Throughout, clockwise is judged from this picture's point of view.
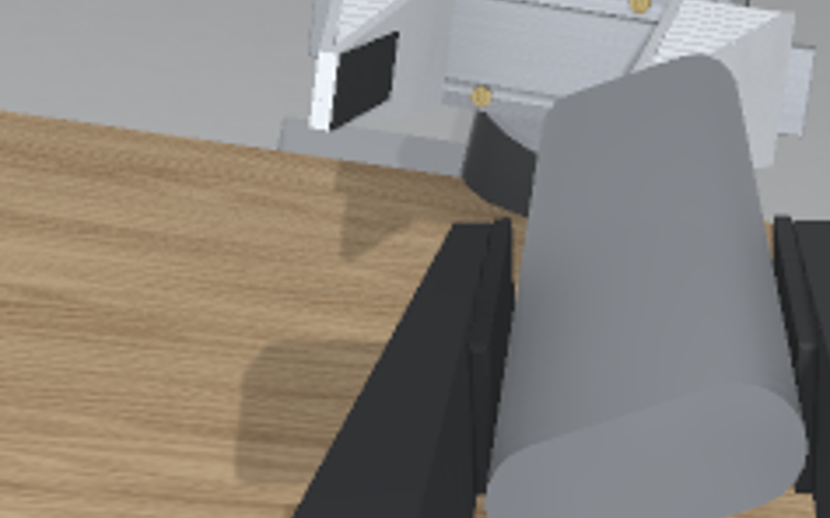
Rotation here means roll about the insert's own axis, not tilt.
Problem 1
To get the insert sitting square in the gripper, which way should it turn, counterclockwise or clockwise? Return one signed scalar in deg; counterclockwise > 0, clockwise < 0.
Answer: -19
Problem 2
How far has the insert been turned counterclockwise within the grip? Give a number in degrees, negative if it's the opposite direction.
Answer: 19
